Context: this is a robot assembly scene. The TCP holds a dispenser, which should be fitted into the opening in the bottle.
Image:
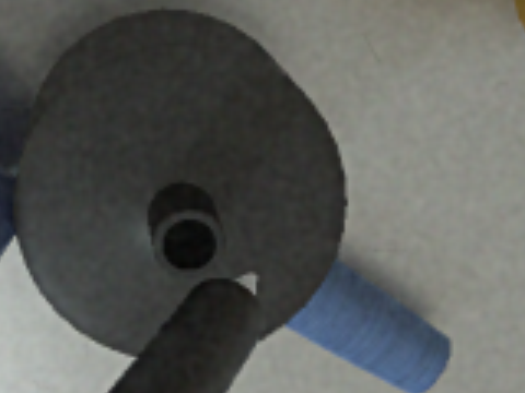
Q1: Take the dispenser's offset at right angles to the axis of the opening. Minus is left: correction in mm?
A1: -8.3 mm
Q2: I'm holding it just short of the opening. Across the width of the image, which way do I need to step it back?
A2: To the left.
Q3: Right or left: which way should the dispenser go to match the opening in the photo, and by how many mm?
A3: Left, 8.3 mm
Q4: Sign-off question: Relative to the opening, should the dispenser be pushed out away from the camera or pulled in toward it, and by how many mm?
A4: In toward the camera, 8.1 mm
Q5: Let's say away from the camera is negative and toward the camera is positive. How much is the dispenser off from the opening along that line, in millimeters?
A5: -8.1 mm
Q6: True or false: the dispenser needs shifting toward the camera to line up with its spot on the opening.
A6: True
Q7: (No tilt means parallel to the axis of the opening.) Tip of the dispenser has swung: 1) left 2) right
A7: 2
